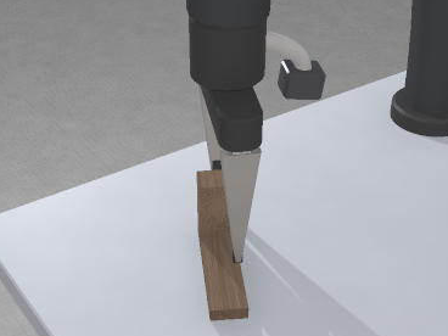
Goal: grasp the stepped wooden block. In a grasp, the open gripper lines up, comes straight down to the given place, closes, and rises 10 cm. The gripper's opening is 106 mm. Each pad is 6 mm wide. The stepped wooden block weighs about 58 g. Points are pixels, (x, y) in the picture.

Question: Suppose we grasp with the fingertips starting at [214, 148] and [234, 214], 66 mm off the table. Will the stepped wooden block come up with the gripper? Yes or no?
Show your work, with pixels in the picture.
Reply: Way in: clear.
The fingers overlap it by 3 mm from their tips.
Width at the pads: 26 mm
Once gripped, the pads press on it head-on.
Weight: about 58 g
Center of mass: [218, 234], 24 mm horizontally from the middle of where it's gripped
The pads can hold that.
Answer: Yes
